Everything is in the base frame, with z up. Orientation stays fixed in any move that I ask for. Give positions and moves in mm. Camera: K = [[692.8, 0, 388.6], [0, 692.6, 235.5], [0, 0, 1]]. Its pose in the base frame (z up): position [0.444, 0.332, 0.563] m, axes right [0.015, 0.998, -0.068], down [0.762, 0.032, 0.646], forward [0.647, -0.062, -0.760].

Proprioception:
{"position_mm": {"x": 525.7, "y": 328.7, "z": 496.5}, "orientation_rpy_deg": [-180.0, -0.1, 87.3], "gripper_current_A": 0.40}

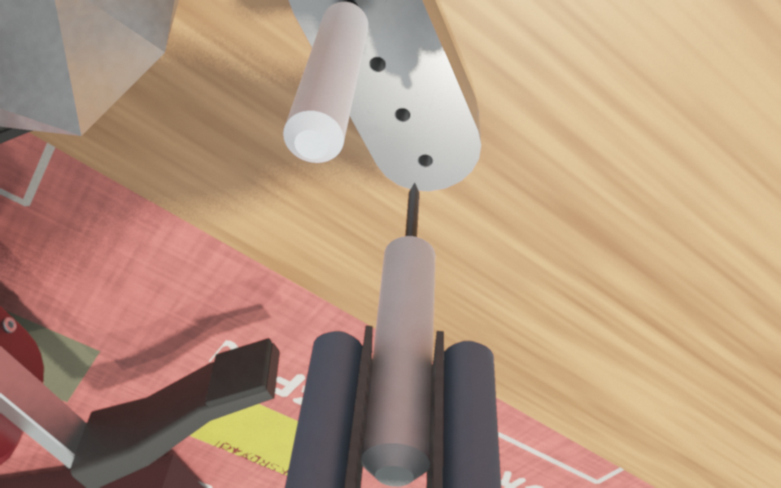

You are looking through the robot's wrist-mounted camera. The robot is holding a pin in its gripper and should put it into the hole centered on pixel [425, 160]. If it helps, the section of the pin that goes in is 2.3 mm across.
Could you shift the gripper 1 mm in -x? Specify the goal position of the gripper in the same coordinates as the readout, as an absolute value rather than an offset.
{"x": 524.7, "y": 328.7, "z": 496.5}
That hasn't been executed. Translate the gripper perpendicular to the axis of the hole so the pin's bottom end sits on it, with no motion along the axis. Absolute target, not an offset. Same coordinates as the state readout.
{"x": 536.4, "y": 330.3, "z": 496.5}
